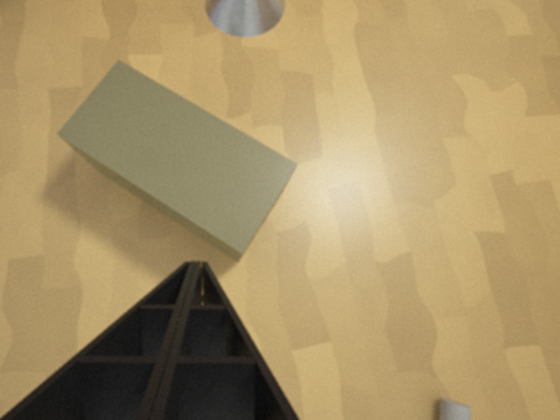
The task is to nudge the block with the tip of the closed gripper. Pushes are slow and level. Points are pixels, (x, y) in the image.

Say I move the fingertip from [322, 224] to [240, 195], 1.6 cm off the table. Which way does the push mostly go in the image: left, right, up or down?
left

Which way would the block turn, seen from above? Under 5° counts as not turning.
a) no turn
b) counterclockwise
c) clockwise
a
